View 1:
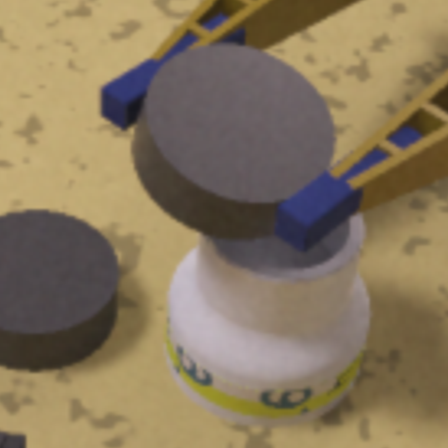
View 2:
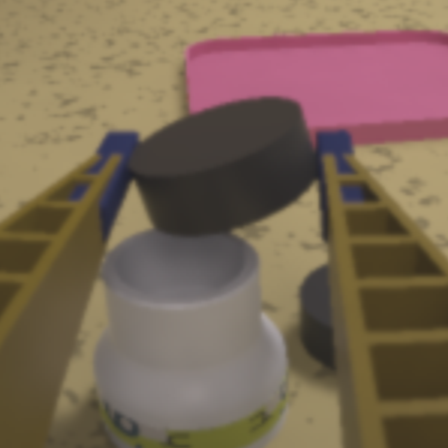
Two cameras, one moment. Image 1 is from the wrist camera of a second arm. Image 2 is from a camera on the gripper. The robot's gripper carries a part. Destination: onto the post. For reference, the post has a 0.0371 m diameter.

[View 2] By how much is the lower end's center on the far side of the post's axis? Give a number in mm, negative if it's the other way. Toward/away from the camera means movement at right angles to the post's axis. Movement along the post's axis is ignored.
6.0

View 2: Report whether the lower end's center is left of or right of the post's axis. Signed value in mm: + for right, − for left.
13.3

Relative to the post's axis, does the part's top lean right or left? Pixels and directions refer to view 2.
Left

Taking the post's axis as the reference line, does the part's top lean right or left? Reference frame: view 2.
Left

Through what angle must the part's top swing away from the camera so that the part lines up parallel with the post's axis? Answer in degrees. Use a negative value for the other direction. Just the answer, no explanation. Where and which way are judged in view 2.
-3

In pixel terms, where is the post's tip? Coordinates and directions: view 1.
[283, 220]

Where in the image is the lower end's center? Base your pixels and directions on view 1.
[224, 160]

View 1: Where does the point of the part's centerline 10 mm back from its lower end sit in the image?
[236, 133]

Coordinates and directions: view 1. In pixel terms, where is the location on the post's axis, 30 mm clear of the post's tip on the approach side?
[298, 118]

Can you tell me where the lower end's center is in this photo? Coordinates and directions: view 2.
[233, 190]

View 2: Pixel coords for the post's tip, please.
[180, 261]

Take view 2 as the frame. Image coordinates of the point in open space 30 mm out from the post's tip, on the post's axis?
[170, 141]

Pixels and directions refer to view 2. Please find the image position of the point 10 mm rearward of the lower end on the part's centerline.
[220, 152]

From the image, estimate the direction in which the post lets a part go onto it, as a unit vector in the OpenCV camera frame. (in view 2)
[0.00, 0.96, 0.29]

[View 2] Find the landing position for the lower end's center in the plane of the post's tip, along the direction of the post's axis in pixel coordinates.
[235, 244]

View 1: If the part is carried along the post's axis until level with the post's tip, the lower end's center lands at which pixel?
[218, 208]

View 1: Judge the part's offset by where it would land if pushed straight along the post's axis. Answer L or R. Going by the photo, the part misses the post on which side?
L

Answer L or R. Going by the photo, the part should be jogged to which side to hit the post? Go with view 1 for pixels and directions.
R
